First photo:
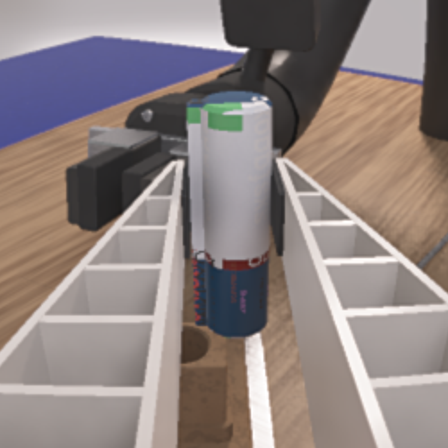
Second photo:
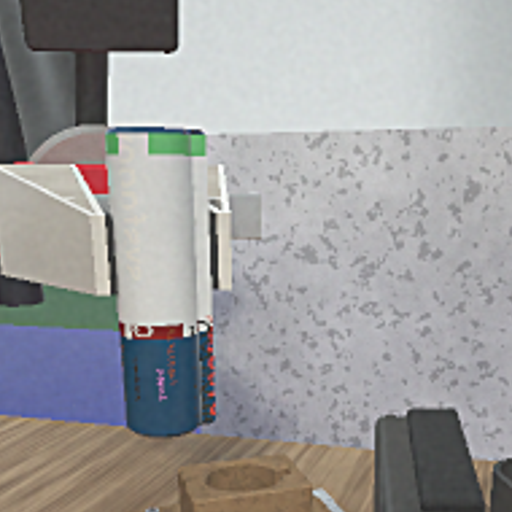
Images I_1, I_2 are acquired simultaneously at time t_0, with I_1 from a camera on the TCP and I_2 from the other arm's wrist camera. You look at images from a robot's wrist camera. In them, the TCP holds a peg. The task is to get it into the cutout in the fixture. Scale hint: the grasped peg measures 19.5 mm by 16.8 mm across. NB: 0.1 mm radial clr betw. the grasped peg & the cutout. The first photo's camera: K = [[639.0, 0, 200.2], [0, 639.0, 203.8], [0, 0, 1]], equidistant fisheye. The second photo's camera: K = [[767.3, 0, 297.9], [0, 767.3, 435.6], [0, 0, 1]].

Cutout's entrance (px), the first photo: [179, 343]
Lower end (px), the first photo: [236, 323]
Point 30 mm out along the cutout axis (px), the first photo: [176, 253]
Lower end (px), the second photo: [165, 427]
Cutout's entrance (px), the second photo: [243, 475]
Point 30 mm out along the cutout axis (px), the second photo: [237, 345]
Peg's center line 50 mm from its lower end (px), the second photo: [151, 192]
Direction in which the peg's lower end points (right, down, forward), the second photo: [0.00, 0.94, 0.34]
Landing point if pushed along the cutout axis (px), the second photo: [168, 475]
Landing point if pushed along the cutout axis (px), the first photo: [235, 356]

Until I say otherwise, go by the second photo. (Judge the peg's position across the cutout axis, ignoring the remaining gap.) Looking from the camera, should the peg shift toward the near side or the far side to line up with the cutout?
Near side

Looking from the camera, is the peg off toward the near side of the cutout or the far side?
Far side

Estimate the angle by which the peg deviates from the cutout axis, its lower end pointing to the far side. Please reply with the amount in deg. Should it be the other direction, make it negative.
0

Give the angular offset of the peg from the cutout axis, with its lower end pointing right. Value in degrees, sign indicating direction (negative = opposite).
-1

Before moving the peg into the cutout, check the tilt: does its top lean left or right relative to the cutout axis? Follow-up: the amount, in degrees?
Right, 1 deg

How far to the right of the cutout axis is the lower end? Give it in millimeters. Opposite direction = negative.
-17

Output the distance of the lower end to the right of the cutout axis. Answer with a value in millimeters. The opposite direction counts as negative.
-17
